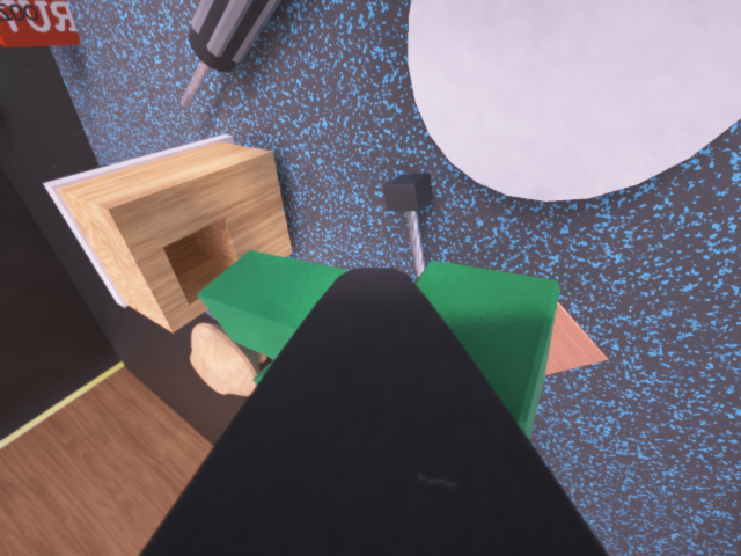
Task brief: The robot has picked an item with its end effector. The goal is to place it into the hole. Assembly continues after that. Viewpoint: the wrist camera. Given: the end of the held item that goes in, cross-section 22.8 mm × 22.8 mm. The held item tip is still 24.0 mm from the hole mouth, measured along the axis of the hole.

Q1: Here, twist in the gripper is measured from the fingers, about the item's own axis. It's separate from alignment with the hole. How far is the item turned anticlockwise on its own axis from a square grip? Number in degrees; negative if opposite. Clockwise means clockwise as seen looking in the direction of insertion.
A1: 9

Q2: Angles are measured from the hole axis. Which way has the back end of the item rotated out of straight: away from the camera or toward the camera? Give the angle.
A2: Toward the camera, 6°

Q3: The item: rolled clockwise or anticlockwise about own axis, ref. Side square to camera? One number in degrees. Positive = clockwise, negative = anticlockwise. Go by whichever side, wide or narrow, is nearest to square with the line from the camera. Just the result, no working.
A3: 32

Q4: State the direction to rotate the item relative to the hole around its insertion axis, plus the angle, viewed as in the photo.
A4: clockwise, 9°

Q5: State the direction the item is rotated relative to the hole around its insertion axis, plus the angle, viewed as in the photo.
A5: counterclockwise, 9°

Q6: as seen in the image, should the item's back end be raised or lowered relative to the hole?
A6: it should be lowered.

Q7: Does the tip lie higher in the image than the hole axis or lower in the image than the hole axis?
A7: lower

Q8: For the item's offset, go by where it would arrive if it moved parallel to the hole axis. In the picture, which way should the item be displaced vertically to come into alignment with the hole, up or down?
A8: Up
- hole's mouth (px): (207, 260)
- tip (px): (241, 295)
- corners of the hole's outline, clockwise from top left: (162, 247), (225, 217), (241, 271), (188, 304)
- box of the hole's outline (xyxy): [162, 217, 241, 304]
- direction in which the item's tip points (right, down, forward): [-0.84, -0.18, 0.52]
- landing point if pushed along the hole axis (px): (198, 275)
